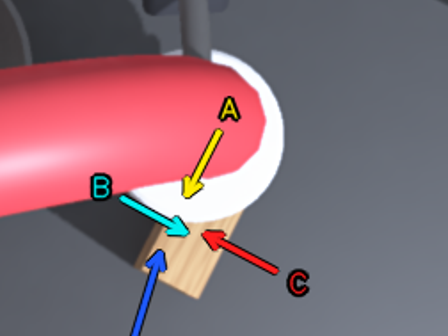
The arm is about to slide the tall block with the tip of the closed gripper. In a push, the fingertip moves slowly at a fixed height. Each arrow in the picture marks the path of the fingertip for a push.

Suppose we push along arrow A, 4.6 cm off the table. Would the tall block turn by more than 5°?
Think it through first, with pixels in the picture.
The push goes from (219, 131) to (186, 194).
In the picture, it goes mostly down.
The center of mass is at (186, 237).
The push's line passes left of the center of mass.
Pushing down, left of the center of mass, turns it counterclockwise.
Answer: Yes
